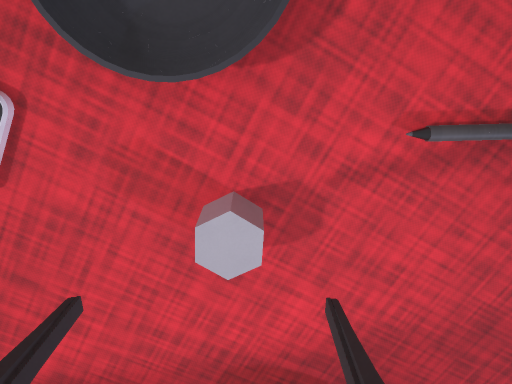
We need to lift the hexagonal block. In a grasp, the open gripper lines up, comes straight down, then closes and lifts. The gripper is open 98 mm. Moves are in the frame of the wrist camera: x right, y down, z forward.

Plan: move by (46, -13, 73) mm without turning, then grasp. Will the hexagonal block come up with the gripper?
No.
